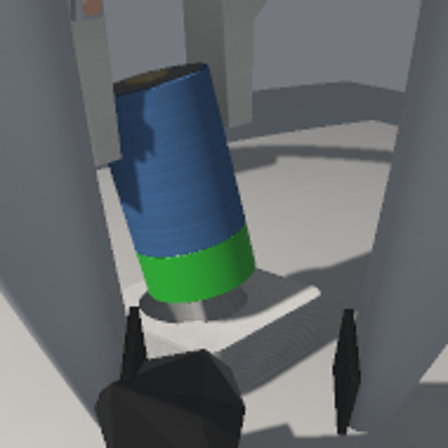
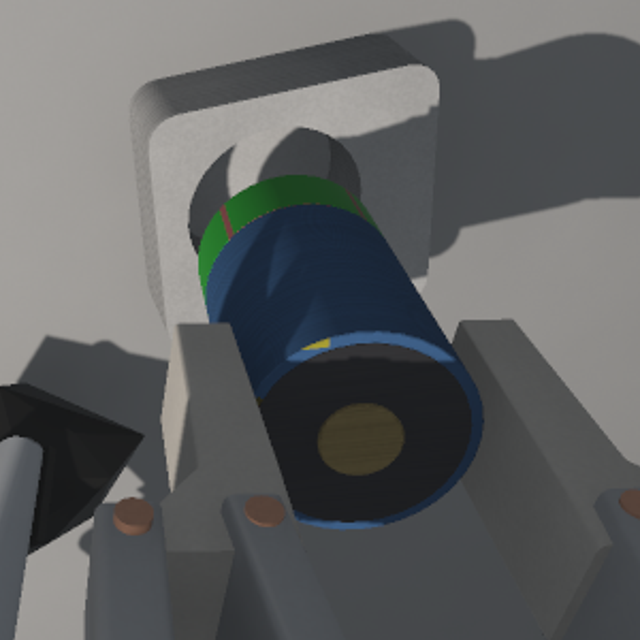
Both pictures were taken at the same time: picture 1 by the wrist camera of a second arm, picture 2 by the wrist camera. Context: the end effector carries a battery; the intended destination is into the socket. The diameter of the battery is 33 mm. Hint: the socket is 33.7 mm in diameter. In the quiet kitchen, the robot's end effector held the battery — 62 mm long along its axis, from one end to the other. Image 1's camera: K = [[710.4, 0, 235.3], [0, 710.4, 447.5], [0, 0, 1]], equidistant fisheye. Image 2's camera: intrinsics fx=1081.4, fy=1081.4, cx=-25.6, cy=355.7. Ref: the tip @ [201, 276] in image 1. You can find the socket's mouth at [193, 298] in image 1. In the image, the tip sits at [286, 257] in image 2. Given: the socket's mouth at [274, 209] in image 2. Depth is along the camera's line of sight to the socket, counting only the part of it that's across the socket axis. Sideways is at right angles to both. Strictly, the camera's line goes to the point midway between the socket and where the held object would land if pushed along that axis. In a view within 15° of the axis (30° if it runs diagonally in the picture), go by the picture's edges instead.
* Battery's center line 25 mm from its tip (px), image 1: [180, 199]
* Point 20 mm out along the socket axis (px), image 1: [189, 238]
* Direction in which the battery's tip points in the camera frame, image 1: [0.22, 0.75, 0.62]
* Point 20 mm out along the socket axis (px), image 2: [310, 260]
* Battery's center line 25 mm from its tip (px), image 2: [311, 318]
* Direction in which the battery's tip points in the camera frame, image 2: [0.08, -0.49, 0.87]
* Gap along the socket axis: 9.4 mm
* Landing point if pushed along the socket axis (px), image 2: [270, 234]
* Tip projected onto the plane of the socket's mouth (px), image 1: [203, 304]
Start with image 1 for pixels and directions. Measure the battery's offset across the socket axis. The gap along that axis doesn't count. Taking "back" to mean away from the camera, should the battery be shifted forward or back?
back
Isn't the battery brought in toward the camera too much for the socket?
Yes
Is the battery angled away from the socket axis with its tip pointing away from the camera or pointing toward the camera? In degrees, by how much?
1° away
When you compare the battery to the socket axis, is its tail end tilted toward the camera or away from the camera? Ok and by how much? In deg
1° toward
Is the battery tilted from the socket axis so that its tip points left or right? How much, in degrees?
11° right
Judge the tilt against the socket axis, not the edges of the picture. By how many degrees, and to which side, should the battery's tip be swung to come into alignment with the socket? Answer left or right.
11 degrees, left
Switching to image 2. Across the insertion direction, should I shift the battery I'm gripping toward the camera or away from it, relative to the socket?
I should shift it toward the camera.
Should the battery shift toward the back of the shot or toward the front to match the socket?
Toward the front
